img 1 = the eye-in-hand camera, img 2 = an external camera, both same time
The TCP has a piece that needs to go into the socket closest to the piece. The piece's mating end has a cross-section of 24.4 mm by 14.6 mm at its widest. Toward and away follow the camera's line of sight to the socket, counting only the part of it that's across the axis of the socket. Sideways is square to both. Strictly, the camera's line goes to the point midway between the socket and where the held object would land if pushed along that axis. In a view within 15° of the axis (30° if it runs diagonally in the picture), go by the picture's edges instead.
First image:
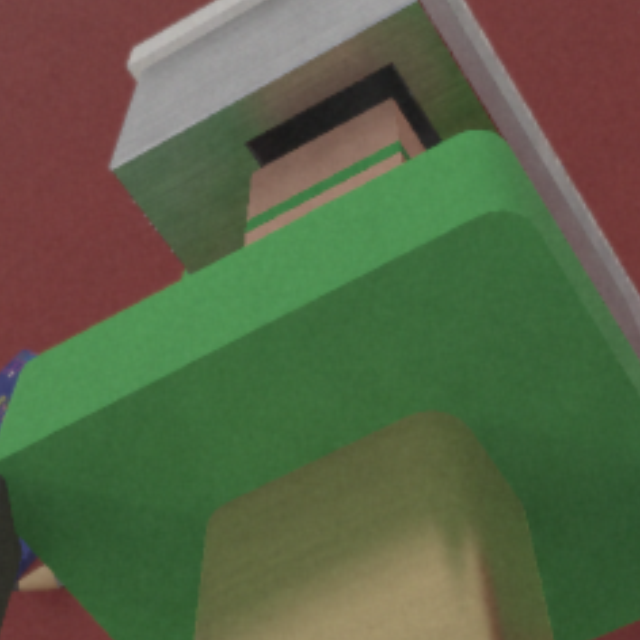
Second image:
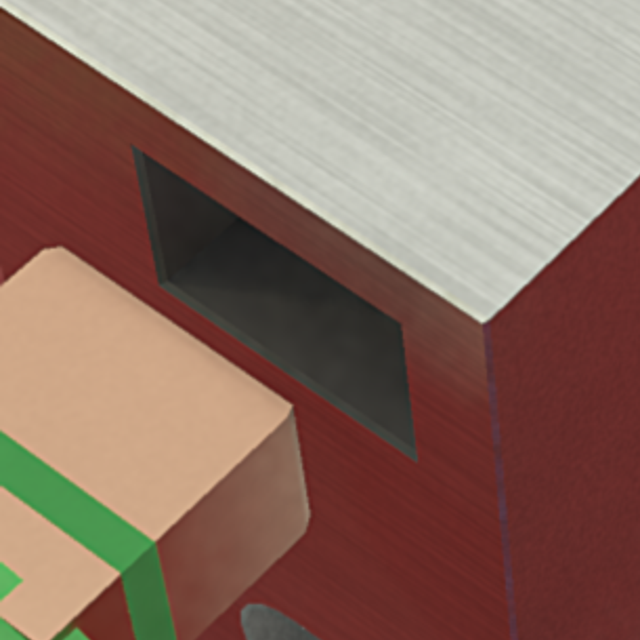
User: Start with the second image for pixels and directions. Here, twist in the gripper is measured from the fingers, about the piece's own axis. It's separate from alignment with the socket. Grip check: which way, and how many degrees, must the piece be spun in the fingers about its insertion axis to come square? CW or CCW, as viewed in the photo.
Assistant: CW 29°

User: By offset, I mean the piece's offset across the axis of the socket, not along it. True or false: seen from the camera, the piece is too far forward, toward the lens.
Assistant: True

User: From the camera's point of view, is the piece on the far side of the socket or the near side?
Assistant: The near side
